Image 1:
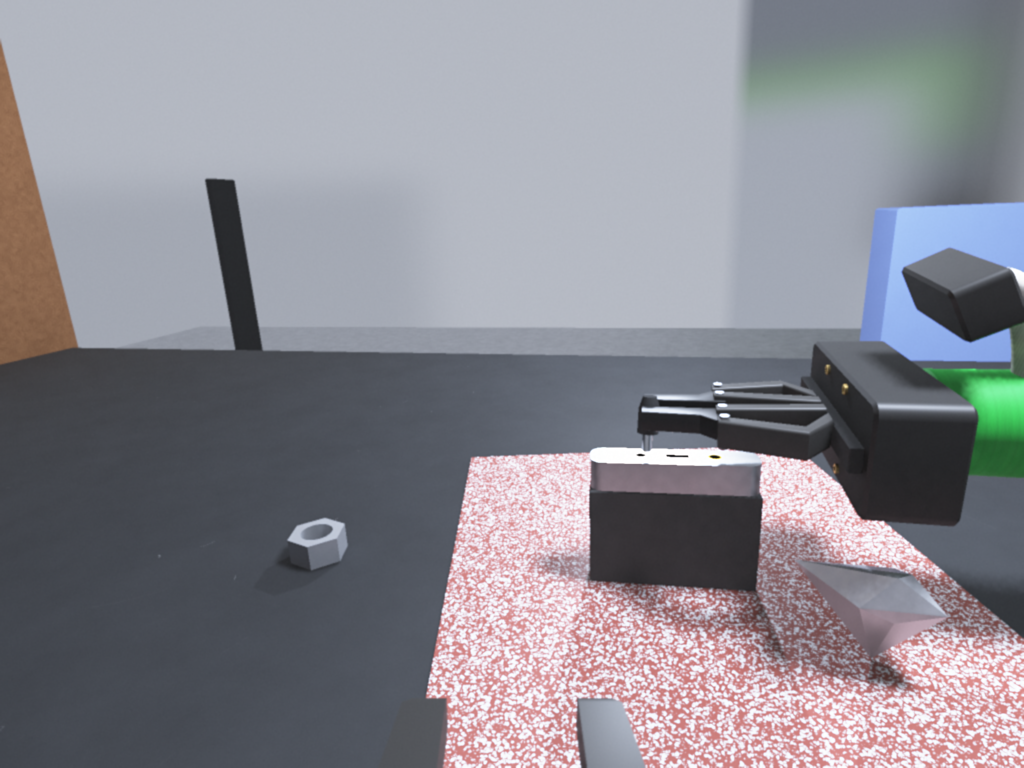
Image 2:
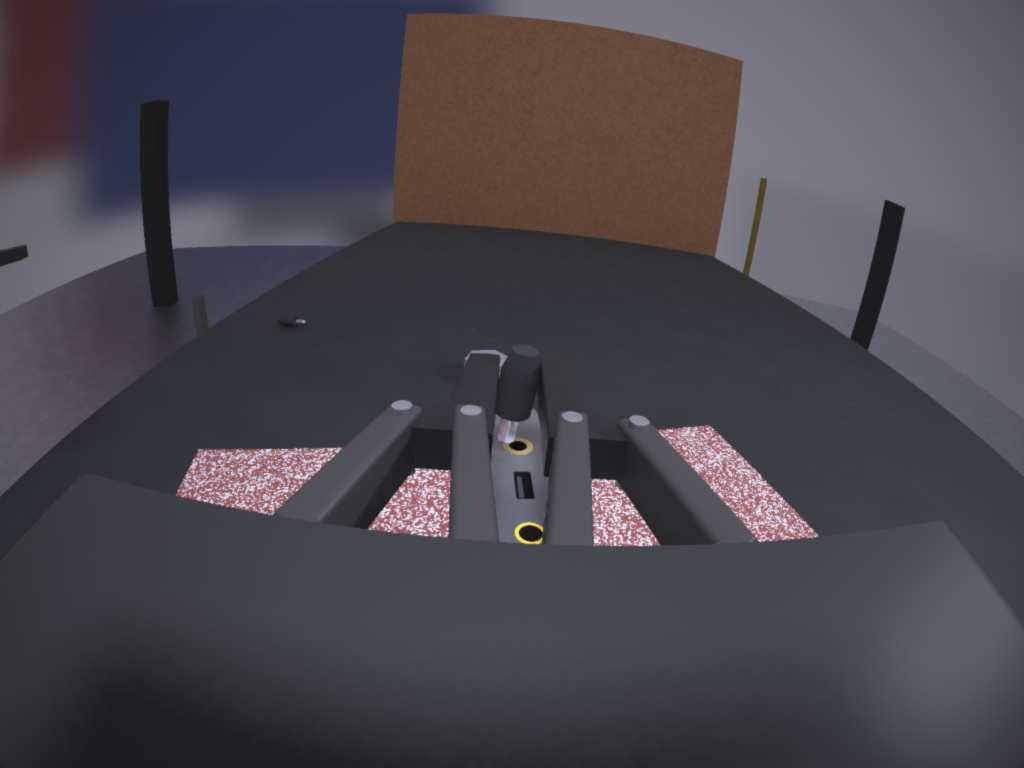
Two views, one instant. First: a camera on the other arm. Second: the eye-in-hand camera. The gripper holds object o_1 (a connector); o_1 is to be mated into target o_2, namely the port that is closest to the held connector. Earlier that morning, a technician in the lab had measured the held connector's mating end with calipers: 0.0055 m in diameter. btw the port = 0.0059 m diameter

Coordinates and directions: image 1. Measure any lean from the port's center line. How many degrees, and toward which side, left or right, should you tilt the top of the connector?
2.5 degrees, left
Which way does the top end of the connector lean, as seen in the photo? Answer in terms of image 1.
Right
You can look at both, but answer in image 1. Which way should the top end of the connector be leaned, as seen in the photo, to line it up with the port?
Left
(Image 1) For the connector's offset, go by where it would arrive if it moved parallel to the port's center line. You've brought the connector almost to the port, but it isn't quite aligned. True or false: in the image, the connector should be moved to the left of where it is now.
True
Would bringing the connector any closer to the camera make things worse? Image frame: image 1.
Yes
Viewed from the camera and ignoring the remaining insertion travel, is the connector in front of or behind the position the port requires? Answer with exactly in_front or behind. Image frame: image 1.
in_front
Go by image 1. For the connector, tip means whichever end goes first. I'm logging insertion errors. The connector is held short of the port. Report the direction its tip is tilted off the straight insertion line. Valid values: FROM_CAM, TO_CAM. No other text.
TO_CAM
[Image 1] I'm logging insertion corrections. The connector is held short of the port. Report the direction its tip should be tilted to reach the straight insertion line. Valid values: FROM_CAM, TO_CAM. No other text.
FROM_CAM
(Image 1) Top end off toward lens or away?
away
